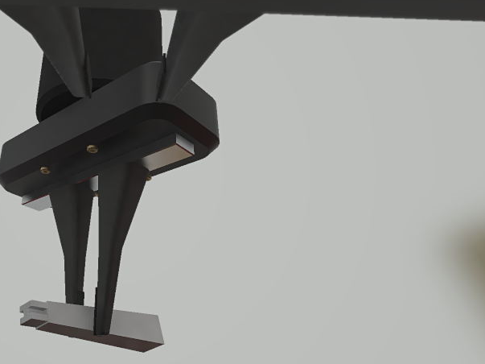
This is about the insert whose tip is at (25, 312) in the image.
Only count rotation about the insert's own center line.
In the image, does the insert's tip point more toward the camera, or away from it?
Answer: Toward
